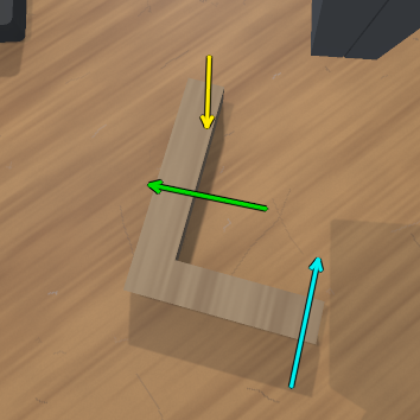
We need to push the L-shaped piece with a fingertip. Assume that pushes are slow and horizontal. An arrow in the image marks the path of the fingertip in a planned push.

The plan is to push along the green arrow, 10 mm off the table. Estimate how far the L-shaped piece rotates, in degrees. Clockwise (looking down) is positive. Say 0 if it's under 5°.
-15
